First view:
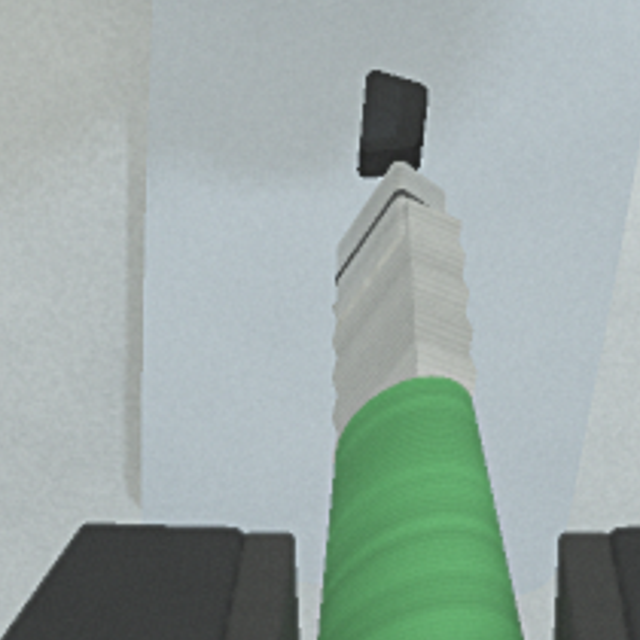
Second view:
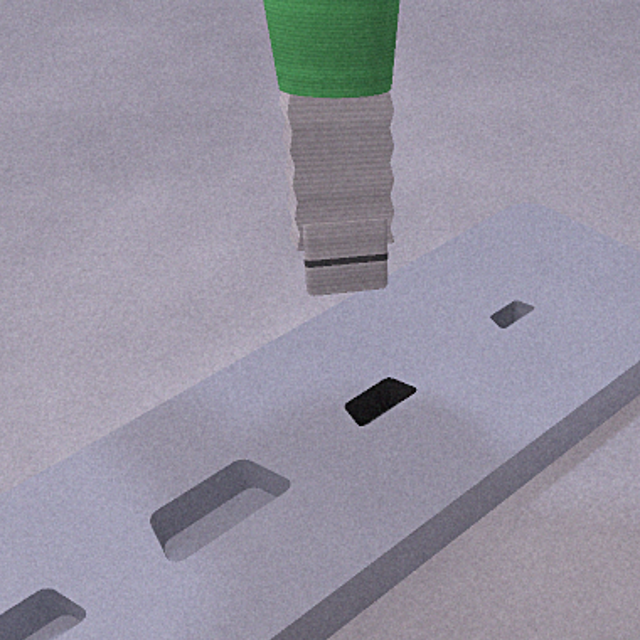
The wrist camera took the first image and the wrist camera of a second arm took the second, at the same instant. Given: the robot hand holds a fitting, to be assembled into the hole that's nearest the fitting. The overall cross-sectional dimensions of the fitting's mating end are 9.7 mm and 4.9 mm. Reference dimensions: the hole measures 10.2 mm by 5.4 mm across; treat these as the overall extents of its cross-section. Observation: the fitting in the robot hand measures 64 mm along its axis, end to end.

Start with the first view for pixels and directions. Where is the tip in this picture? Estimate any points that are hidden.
(393, 215)
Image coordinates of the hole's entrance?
(393, 127)
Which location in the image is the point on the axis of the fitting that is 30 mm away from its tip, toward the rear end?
(408, 536)
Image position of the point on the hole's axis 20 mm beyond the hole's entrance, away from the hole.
(392, 237)
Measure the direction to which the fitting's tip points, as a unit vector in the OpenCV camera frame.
[-0.04, -0.60, 0.80]
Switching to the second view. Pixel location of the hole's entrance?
(378, 399)
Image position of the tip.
(344, 283)
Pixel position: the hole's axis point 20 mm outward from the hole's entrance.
(355, 276)
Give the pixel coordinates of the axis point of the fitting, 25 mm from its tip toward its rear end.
(334, 57)
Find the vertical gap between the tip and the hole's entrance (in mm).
19.9 mm
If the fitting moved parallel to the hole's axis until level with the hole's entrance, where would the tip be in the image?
(368, 406)
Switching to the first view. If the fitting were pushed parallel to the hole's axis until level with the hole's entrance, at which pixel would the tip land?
(394, 107)
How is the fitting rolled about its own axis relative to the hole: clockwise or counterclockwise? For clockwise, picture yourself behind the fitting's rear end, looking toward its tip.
Clockwise
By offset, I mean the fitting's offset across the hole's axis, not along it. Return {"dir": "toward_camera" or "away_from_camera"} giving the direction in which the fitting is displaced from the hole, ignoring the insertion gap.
{"dir": "toward_camera"}
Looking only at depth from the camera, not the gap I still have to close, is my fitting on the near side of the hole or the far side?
It's on the near side.
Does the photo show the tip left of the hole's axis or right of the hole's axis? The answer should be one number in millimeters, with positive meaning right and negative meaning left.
0.1
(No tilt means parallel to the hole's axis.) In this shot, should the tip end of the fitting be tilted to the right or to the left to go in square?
It should be tilted to the right.
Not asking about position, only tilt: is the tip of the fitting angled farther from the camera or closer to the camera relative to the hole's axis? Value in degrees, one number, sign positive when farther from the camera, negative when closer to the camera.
-11.6
